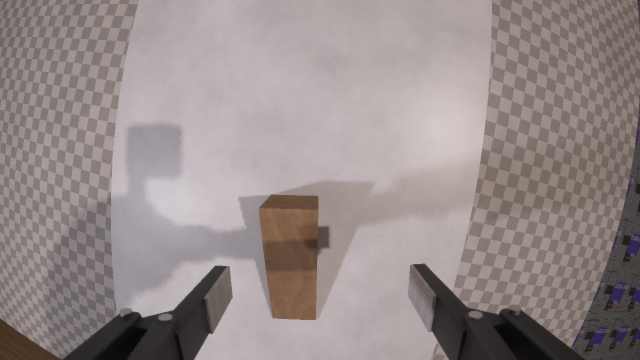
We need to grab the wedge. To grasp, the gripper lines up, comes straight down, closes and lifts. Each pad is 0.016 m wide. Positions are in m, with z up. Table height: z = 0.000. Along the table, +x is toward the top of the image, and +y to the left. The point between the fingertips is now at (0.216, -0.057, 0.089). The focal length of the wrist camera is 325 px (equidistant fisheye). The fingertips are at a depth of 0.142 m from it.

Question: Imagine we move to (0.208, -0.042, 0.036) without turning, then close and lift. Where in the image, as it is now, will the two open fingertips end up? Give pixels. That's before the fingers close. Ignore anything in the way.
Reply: (230, 258) and (361, 259)

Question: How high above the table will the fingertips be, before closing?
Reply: 0.036 m

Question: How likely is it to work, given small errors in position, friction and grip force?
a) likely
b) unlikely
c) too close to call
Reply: c
